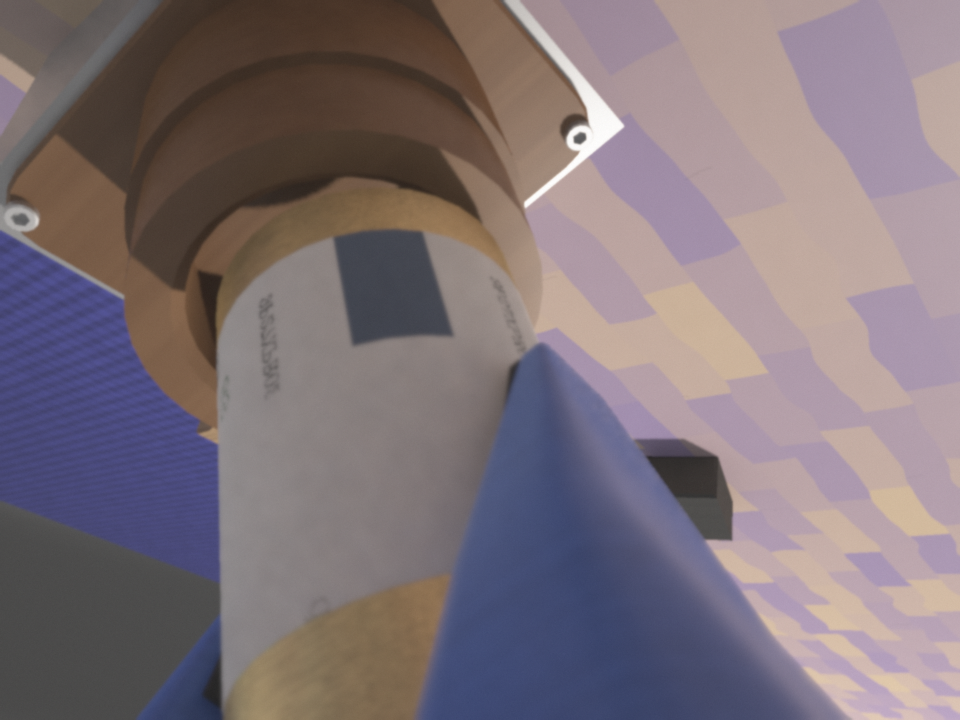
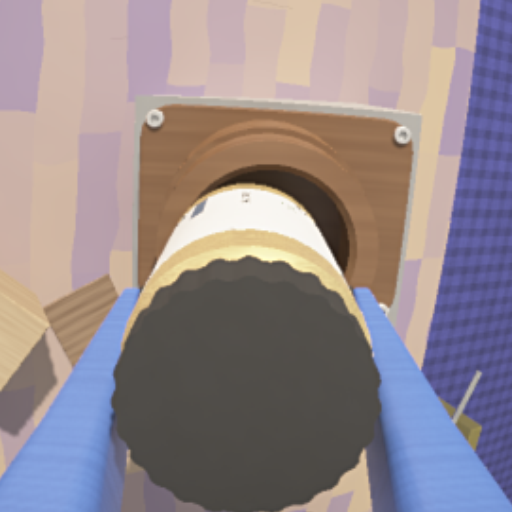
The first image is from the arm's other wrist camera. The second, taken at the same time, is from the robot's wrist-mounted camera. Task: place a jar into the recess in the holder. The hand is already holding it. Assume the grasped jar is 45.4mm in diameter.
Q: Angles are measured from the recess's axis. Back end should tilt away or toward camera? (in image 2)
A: away
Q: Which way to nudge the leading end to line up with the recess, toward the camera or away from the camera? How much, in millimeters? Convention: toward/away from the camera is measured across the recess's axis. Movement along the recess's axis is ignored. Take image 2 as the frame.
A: toward, 1 mm
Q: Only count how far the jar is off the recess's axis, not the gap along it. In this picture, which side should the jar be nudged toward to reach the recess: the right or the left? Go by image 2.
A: It should be nudged toward the right.
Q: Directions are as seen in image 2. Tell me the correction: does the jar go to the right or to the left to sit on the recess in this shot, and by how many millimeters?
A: To the right, 6 millimeters
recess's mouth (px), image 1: (344, 316)
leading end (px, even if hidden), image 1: (367, 303)
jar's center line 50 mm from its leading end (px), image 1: (424, 582)
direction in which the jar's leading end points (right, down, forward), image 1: [-0.22, -0.70, 0.68]
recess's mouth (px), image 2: (267, 253)
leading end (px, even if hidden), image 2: (246, 260)
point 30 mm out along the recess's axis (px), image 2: (272, 287)
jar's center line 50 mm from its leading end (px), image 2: (246, 319)
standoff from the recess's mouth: 4 mm
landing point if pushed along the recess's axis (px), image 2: (246, 256)
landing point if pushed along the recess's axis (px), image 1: (365, 289)
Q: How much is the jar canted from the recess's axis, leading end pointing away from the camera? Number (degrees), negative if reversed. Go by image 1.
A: -2
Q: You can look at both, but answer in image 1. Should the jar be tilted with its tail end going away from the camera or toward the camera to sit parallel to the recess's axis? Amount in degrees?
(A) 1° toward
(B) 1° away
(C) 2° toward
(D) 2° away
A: C
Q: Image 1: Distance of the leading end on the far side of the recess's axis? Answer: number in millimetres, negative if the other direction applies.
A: -5
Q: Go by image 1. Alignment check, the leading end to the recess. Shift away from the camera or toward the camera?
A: away
